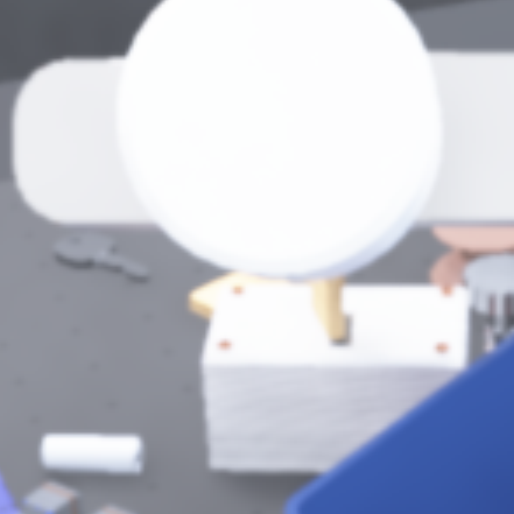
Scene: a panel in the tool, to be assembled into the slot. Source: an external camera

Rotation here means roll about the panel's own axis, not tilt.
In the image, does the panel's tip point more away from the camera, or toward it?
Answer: away
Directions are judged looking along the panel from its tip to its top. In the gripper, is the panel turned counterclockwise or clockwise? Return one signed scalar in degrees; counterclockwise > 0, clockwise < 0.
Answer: -19
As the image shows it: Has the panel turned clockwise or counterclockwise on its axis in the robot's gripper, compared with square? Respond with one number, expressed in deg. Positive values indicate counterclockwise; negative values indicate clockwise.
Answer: 19
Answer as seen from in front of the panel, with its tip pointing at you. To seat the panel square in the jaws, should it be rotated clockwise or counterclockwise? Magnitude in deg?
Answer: counterclockwise, 19°
